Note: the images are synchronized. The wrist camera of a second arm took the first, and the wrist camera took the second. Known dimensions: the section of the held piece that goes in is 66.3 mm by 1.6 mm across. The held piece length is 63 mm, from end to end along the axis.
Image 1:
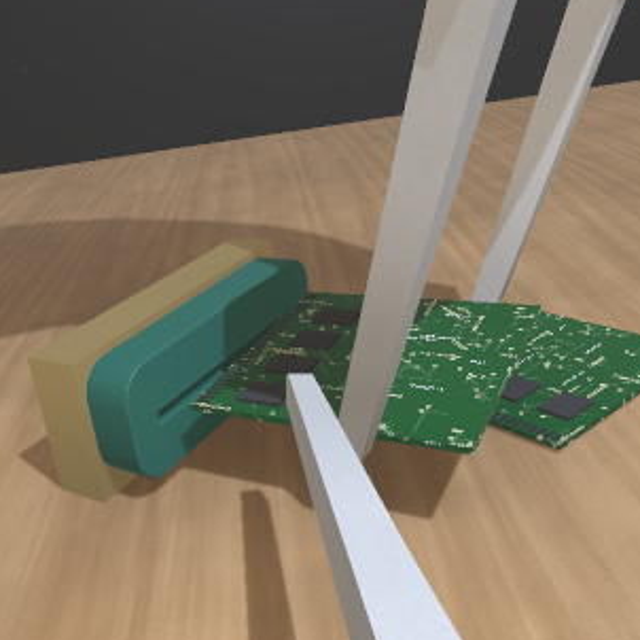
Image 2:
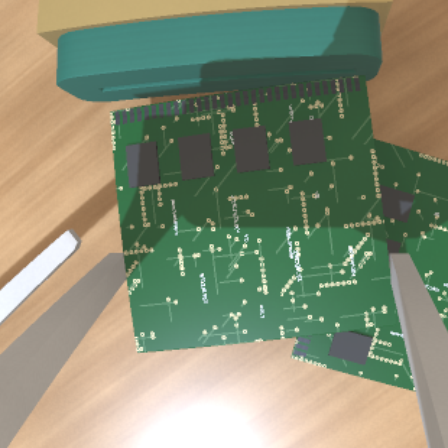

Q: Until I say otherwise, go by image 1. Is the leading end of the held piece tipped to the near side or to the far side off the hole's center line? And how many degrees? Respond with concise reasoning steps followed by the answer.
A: Leading end at (256, 343)
50 mm back along its center line: (452, 363)
If it were straight, that would be at (447, 370)
The difference has a component of 4.1 px to the far side
At about 1.41 px/mm, that's 4.1 / 1.41 = 2.9 mm
Its rear end leans asin(2.9 / 50) = 3° that way, so its leading end points to the near side
Final answer: 3° to the near side
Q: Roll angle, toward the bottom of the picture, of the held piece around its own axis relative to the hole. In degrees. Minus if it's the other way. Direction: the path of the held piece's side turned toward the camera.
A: 1
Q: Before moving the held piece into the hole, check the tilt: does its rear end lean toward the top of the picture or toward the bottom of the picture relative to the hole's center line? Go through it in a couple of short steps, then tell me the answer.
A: Leading end at (256, 343)
50 mm back along its center line: (452, 363)
If it were straight, that would be at (447, 370)
The difference has a component of 7.7 px toward the top of the picture
At about 4.45 px/mm, that's 7.7 / 4.45 = 1.7 mm
Its rear end leans asin(1.7 / 50) = 2° that way, so its leading end points toward the bottom of the picture
Final answer: Up
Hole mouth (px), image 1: (237, 356)
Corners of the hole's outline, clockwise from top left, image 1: (158, 412), (299, 303), (300, 313), (160, 423)
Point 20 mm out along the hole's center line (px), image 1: (305, 367)
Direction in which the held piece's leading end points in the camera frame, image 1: [-0.84, -0.09, 0.53]
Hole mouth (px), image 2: (224, 78)
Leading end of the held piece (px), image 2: (234, 91)
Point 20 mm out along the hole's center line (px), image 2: (227, 154)
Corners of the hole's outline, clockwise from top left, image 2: (99, 88), (355, 69), (355, 72), (103, 91)
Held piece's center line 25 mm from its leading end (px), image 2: (244, 189)
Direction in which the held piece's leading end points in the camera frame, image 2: [-0.12, -0.99, 0.00]
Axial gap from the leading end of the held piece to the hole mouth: 4.6 mm
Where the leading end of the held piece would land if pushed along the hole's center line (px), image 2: (233, 74)
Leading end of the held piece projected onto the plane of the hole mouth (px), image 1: (242, 341)
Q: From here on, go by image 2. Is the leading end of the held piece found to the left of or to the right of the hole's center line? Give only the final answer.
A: Right
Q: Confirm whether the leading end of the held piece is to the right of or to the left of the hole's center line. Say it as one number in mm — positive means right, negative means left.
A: 2.4
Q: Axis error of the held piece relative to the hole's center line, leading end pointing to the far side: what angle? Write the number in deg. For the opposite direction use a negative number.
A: 1
